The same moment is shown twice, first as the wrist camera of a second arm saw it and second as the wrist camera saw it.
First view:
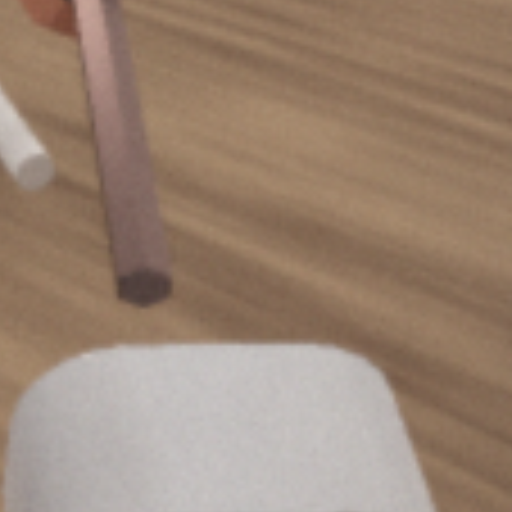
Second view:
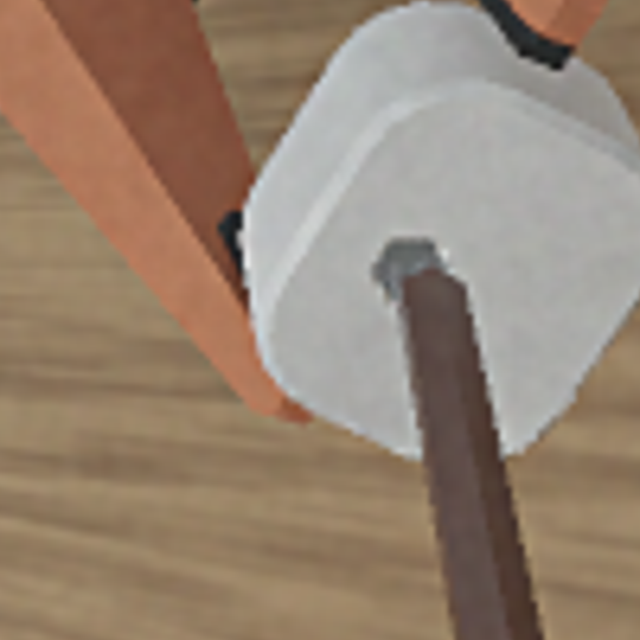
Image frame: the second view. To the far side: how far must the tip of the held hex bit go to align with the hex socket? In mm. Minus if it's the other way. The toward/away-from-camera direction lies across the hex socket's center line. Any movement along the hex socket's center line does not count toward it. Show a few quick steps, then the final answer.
The second view: tip at [430, 295], hex socket at [411, 271]
The first view: tip at [145, 290], hex socket at [208, 411]
Let g be the gap along the axis, d the offset away from the second view's camera, and s the offset to the right in the second view
s ≈ 0.8 mm
In the second view it looks 1.9 mm out along the axis: 0.48 g + 0.88 d = 1.9
In the first view it looks 10.2 mm out along the axis: 0.78 g - 0.55 d - 0.29 s = 10.2
Solving: g = 10.8 mm, d = -3.7 mm
Answer: +3.7
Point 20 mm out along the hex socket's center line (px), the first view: [160, 226]
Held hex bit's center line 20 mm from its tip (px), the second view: [463, 463]
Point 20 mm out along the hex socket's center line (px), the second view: [452, 416]
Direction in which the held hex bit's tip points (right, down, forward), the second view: [0.06, -0.38, 0.92]
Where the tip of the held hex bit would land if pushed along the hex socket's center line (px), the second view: [410, 224]
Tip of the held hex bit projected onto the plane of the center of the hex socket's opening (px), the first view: [170, 394]
